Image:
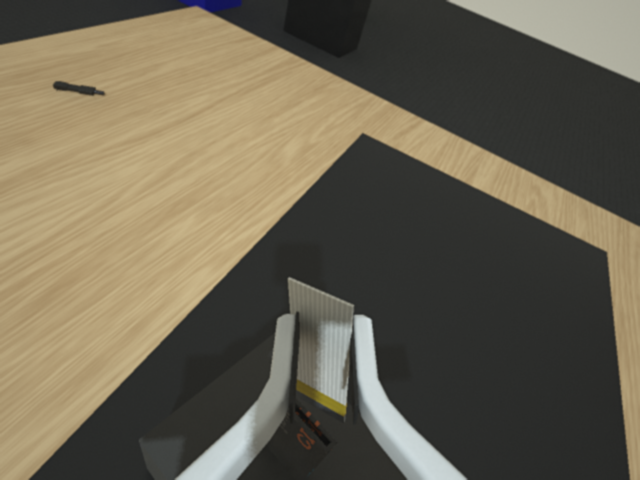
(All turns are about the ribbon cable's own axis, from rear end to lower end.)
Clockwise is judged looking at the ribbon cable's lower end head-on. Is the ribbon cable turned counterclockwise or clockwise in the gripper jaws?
counterclockwise
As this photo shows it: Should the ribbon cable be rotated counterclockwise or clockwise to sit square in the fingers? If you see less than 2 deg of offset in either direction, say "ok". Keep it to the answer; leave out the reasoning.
counterclockwise
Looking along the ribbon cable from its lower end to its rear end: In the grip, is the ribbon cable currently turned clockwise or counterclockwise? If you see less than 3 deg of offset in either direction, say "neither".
counterclockwise
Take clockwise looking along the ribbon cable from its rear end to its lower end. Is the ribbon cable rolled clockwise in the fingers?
yes
